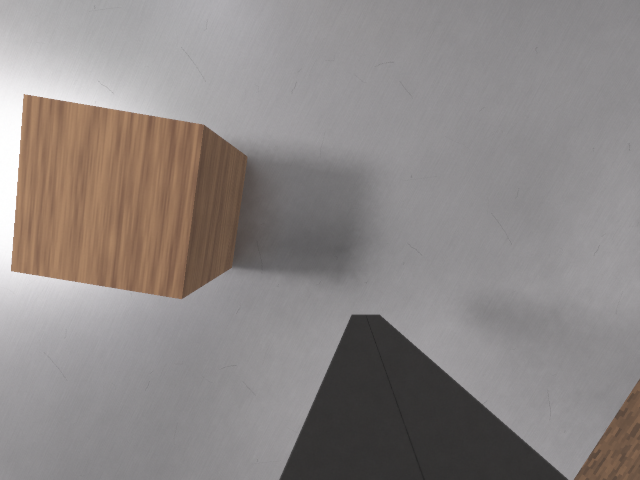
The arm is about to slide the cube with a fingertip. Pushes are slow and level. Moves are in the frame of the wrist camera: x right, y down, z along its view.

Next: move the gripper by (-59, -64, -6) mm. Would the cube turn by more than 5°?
Yes

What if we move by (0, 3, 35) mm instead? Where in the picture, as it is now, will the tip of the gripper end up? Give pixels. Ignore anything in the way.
(353, 311)

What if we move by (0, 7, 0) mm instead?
(364, 348)

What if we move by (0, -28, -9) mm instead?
(368, 245)

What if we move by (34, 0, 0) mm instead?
(466, 328)
